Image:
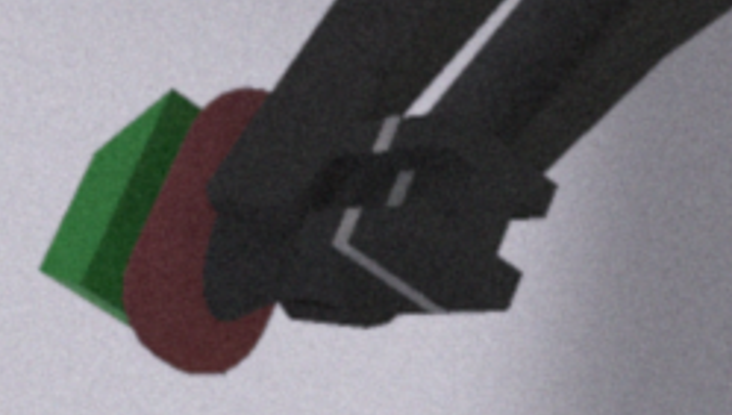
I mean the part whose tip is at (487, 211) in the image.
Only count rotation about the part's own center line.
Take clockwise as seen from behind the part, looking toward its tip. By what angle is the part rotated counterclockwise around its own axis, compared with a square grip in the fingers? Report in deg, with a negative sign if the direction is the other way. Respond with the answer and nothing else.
-18
